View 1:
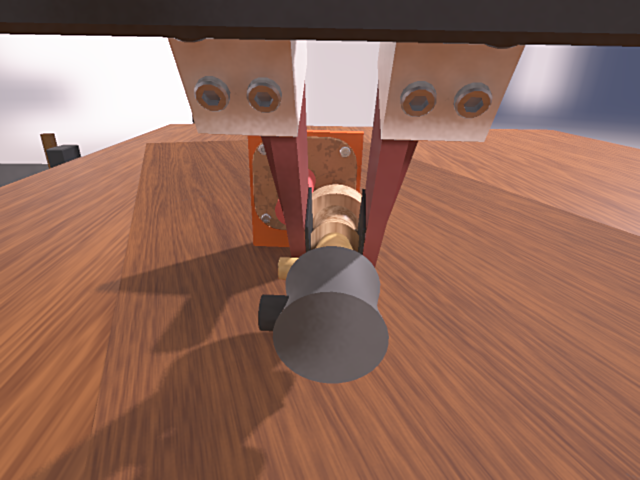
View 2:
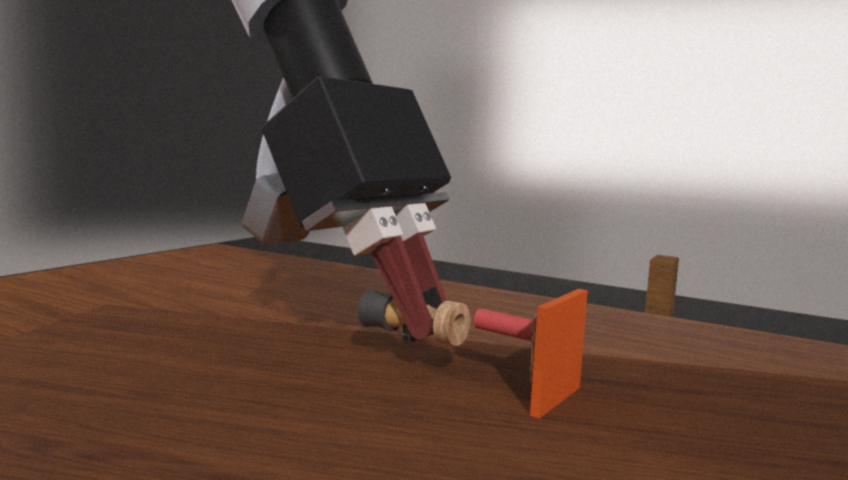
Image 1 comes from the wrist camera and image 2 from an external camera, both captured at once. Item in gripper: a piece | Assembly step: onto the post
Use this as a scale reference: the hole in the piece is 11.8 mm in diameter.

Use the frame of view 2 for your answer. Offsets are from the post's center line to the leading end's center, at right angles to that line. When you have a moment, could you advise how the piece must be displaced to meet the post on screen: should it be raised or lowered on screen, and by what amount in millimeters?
Raised, 5 mm
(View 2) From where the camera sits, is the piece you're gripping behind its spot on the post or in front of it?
In front
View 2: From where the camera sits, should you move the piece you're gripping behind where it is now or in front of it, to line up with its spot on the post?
Behind
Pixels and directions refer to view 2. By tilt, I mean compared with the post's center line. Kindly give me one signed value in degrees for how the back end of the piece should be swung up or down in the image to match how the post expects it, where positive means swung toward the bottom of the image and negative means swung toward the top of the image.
-3°
